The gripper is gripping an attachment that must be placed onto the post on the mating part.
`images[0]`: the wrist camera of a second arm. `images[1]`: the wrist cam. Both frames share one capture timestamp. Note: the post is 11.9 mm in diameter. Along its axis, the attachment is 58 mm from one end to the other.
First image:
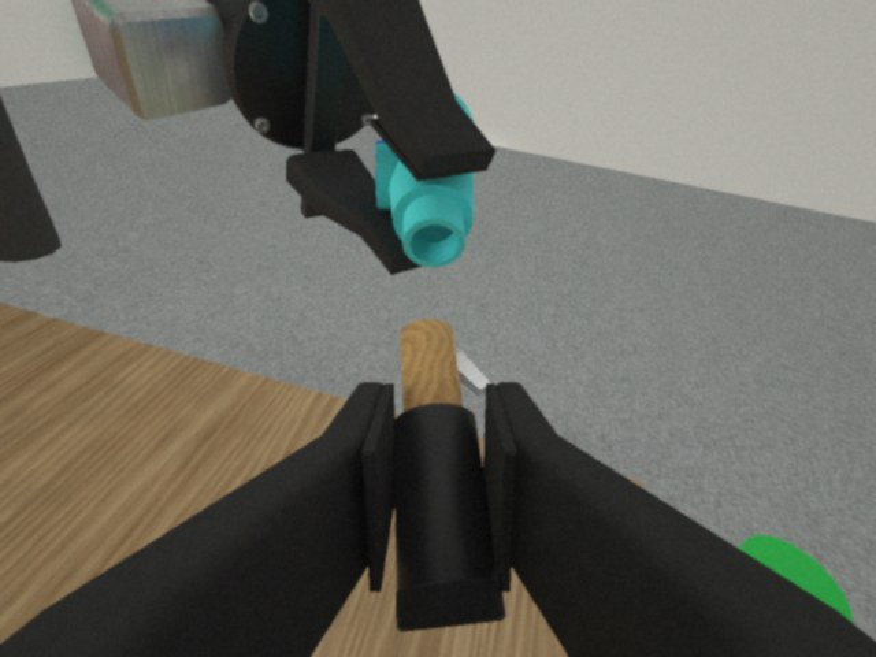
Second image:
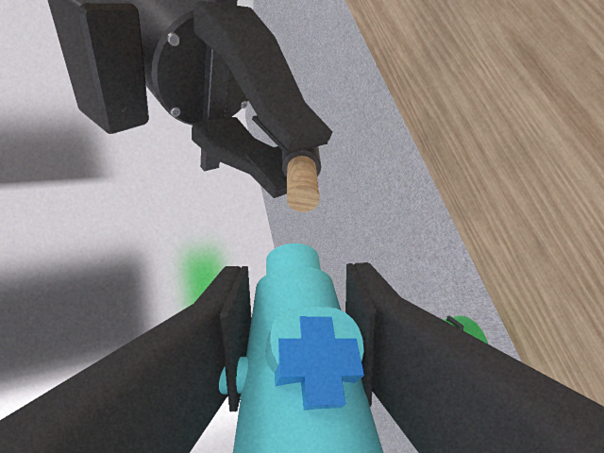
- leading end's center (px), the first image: (434, 244)
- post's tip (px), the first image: (426, 334)
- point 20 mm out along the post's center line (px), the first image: (421, 269)
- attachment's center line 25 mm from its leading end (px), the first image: (431, 189)
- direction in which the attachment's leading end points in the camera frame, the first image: [0.04, 0.77, -0.64]
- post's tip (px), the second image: (303, 199)
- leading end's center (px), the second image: (292, 259)
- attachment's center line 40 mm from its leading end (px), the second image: (304, 414)
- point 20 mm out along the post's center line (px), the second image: (305, 240)
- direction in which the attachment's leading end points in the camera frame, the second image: [-0.09, -0.74, 0.67]
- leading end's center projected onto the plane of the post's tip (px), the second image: (292, 205)
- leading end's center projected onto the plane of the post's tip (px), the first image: (443, 325)
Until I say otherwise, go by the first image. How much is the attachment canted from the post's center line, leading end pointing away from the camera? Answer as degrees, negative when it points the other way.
-4.3
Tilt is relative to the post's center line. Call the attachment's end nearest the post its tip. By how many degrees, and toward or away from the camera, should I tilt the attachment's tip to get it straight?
4.3 degrees, away from the camera.
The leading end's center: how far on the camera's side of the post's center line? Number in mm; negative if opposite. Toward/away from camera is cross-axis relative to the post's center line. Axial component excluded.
3
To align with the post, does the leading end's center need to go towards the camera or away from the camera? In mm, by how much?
away, 3 mm
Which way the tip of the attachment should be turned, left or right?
It should be turned to the right.
